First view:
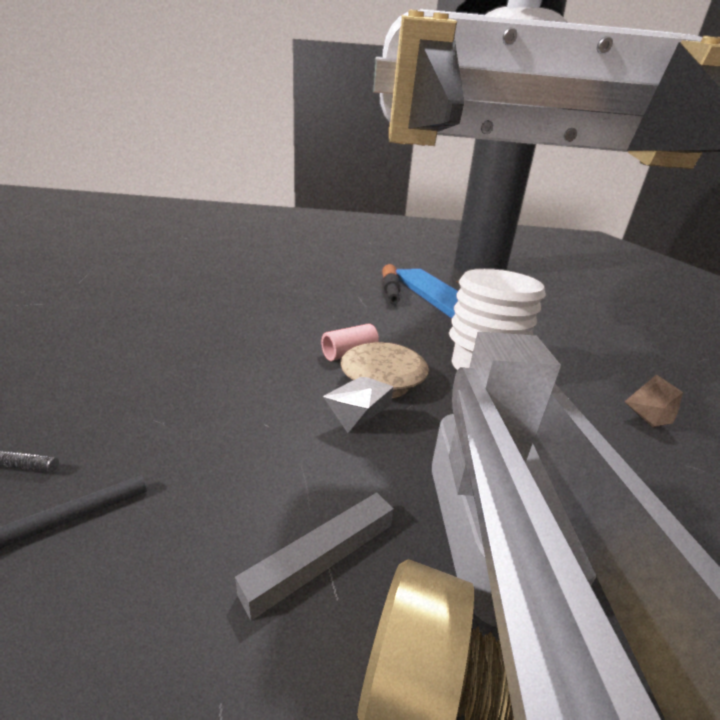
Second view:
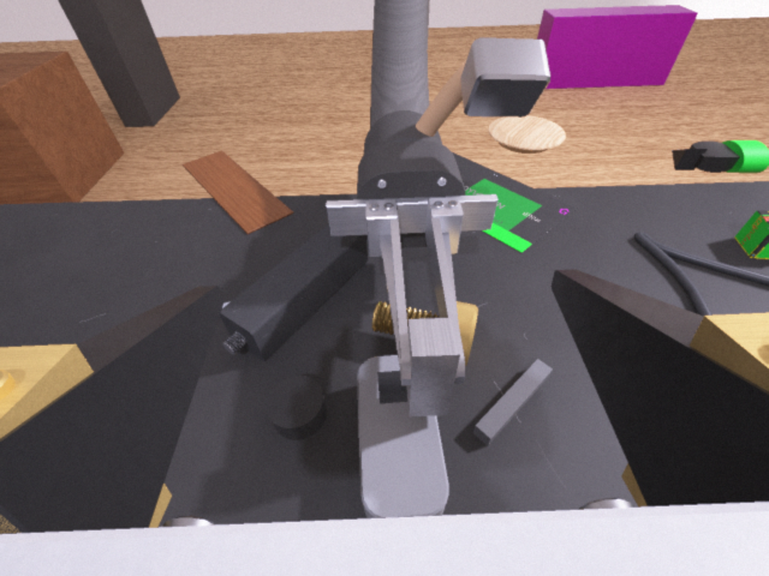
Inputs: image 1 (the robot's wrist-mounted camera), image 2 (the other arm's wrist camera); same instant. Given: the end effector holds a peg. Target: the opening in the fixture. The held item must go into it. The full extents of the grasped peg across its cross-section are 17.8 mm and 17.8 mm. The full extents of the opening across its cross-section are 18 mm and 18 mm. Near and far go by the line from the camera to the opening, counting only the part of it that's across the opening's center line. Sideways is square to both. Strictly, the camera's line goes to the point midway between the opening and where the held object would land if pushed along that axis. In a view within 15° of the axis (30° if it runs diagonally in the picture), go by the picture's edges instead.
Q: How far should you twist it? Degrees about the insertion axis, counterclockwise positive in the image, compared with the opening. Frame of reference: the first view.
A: +2.6
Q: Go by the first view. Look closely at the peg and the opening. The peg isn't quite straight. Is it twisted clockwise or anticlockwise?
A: clockwise
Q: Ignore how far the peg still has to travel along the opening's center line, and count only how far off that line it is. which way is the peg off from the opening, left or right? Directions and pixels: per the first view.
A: left
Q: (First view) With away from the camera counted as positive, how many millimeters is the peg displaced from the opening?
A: 3 mm
